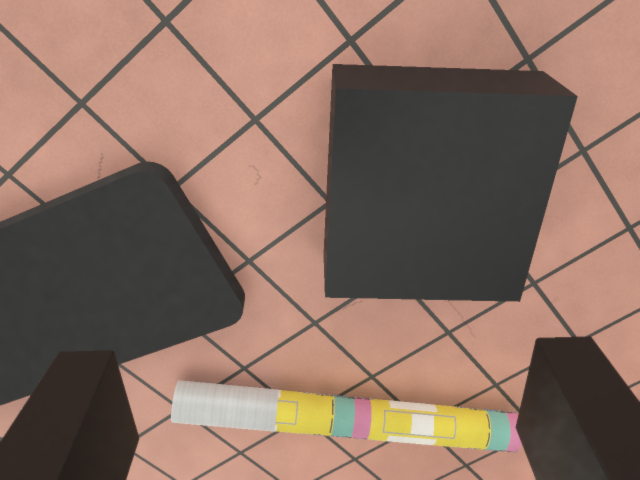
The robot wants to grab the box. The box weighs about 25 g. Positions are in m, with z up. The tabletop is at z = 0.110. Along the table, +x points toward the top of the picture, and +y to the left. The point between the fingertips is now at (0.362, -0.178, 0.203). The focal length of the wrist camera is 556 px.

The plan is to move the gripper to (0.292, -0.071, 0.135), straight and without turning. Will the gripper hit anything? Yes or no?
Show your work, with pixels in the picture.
Path of the gripper's tip: (326, 391) to (9, 391)
Height above the table: 0.093 m to 0.025 m
Nothing is in the way.
Answer: No
